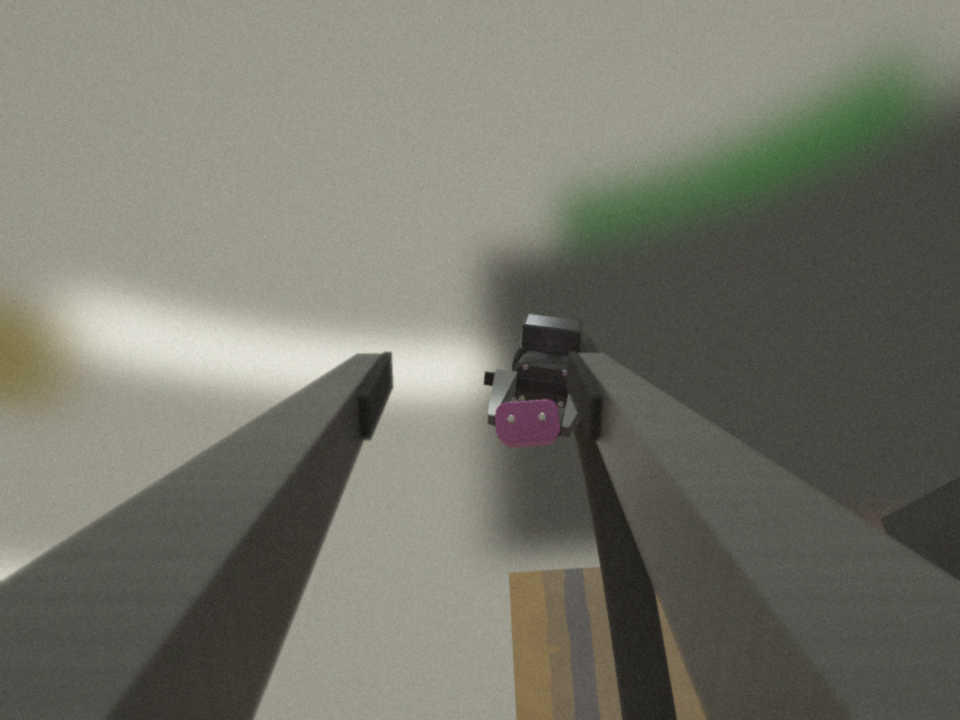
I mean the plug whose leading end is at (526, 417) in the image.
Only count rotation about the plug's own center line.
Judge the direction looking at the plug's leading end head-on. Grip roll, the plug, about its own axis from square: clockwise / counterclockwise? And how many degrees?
13° counterclockwise
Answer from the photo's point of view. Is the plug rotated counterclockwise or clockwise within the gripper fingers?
counterclockwise
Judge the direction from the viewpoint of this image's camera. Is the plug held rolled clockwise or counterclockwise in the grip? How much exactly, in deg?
13° counterclockwise
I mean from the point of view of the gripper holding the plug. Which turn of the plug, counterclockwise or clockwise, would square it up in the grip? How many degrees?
13° counterclockwise
